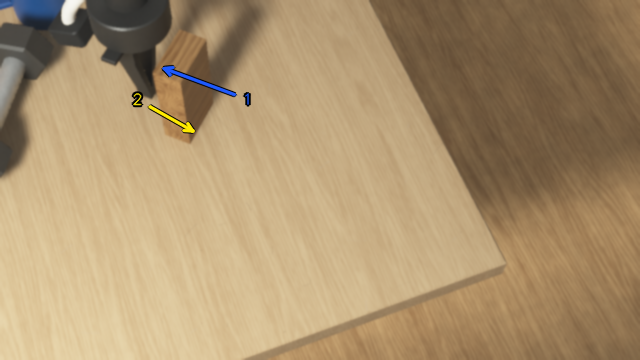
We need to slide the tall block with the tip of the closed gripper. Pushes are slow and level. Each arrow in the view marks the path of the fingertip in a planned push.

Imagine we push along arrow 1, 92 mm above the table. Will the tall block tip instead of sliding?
Yes.

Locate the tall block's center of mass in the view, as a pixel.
(184, 88)
